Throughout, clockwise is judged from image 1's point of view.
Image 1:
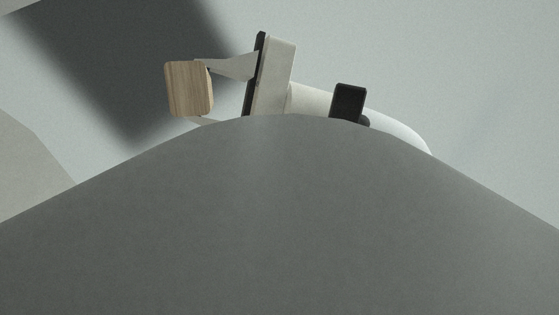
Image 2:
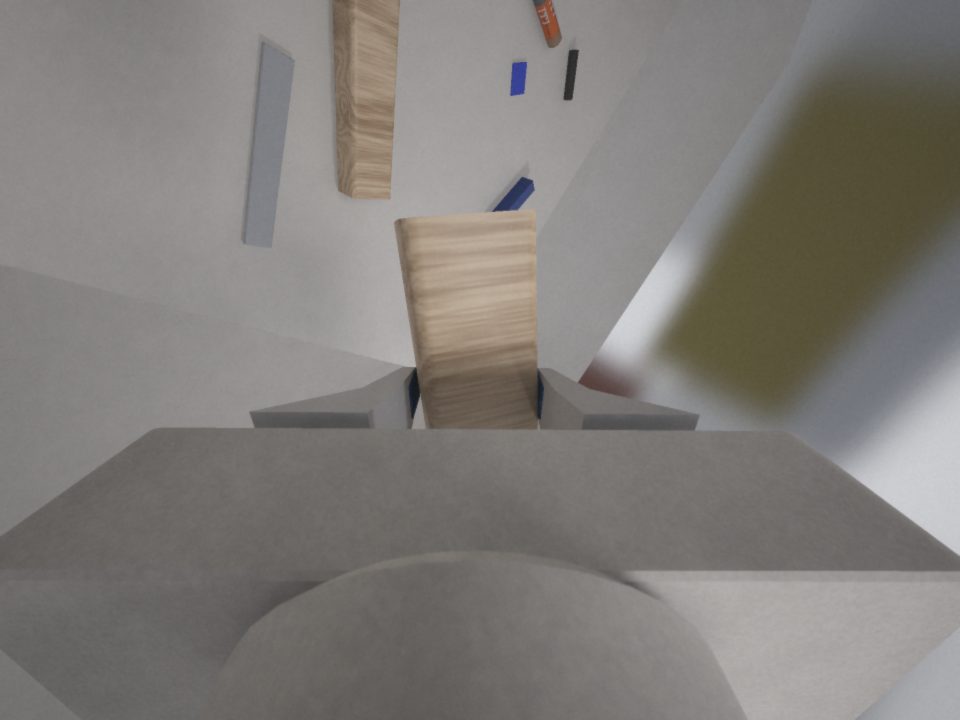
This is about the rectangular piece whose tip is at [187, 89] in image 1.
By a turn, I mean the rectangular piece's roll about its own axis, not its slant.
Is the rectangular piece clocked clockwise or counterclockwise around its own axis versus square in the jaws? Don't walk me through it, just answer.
Counterclockwise
